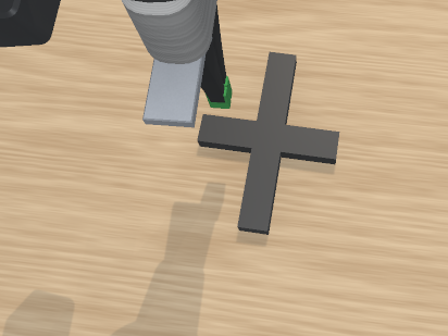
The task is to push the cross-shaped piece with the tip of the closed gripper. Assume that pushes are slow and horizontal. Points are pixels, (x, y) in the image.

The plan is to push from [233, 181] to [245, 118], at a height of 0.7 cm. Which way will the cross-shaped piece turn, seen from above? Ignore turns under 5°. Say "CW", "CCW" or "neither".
CW
